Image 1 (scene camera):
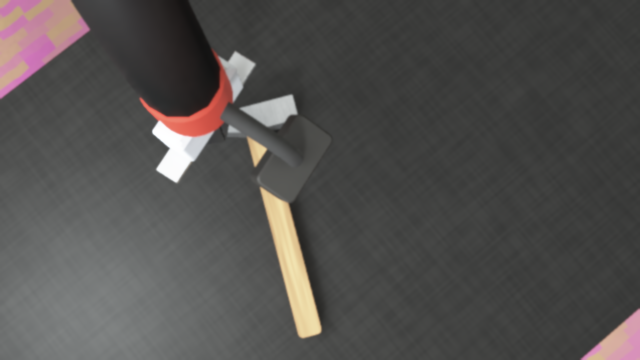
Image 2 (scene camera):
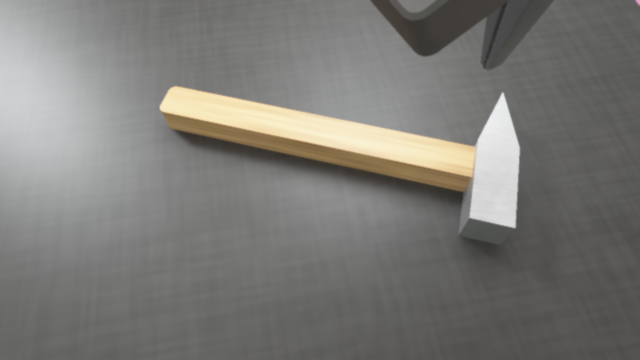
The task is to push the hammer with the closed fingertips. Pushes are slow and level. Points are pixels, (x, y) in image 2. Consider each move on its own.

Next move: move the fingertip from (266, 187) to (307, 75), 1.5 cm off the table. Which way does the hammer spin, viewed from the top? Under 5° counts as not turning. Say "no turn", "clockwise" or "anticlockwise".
clockwise

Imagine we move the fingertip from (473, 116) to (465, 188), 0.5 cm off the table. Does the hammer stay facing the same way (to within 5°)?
Yes.

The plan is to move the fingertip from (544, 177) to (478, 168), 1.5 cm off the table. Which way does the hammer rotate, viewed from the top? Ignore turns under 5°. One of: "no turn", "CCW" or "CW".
no turn

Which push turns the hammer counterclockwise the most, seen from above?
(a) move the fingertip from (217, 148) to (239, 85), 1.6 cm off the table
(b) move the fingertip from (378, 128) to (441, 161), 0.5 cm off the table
(b)

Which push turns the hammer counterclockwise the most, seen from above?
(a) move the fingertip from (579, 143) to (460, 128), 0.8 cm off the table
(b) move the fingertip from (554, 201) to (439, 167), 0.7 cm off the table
(a)

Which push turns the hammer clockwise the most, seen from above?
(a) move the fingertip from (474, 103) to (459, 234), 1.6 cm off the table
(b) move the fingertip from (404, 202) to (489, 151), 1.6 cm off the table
(b)
